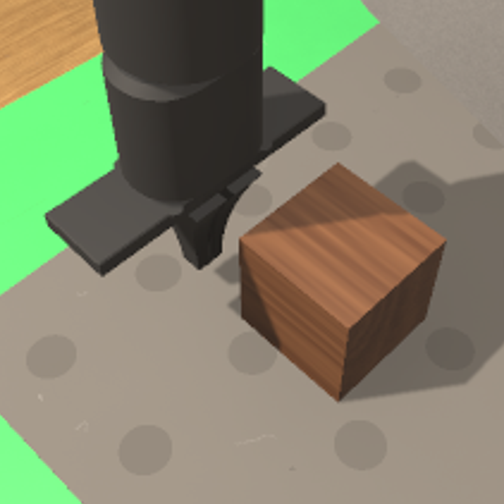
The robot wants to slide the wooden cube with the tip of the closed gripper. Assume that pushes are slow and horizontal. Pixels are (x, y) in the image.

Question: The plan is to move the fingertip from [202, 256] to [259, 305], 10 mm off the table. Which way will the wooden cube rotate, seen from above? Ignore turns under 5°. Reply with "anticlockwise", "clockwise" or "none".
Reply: anticlockwise
